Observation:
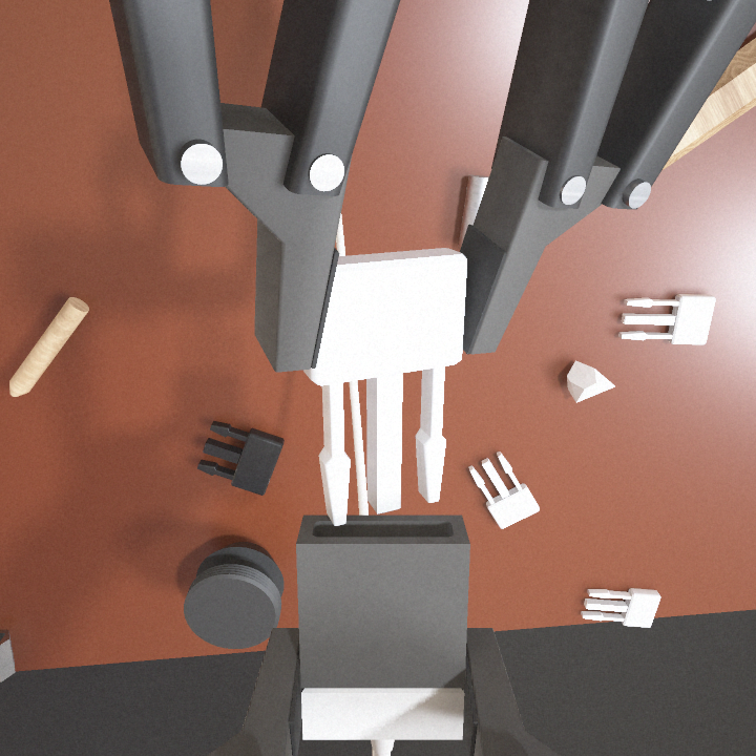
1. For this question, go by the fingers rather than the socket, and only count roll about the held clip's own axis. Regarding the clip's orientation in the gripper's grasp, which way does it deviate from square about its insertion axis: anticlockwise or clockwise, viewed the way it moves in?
Clockwise

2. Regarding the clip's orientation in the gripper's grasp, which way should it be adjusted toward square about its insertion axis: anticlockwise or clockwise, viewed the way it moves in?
Anticlockwise

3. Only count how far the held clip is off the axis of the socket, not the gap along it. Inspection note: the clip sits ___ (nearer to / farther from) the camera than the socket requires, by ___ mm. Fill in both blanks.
Farther from, 7.2 mm

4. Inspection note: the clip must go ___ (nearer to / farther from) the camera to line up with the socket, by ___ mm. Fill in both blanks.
Nearer to, 7.2 mm

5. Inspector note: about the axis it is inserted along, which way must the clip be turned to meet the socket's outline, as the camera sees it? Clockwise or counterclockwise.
clockwise

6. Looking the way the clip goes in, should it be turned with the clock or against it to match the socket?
With it

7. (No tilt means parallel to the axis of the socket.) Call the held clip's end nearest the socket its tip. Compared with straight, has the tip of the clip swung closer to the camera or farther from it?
farther

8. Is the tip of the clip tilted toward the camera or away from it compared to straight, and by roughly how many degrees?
Away from the camera, 9°
